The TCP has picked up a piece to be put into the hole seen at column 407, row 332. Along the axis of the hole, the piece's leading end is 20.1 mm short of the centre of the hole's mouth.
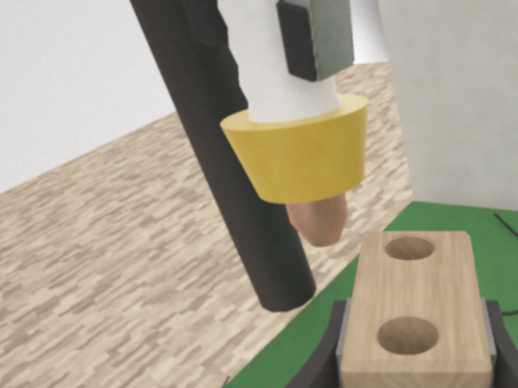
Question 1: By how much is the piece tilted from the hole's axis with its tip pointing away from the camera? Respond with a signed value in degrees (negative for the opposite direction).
-5
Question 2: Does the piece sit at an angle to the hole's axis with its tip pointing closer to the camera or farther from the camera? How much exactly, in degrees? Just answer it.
Closer, 5 deg
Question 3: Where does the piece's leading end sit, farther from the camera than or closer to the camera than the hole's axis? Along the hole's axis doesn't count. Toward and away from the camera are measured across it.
Farther
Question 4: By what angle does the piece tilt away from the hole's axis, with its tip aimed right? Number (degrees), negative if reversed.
6
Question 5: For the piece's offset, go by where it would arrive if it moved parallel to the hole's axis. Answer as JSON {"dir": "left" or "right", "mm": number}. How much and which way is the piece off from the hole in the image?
{"dir": "left", "mm": 22}
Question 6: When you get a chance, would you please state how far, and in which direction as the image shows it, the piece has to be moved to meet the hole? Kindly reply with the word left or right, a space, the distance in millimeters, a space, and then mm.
right 22 mm
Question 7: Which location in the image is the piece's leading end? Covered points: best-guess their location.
(325, 240)
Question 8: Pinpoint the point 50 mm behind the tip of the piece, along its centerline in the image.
(282, 51)
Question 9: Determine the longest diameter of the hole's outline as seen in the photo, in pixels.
62 px
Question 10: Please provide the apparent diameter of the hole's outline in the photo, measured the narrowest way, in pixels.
39 px
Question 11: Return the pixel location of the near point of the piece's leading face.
(324, 247)
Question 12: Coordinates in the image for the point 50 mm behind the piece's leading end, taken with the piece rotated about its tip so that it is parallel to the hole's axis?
(302, 52)
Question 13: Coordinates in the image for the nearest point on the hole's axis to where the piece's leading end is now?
(406, 274)
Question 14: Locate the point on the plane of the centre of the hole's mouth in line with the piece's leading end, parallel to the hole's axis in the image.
(332, 296)
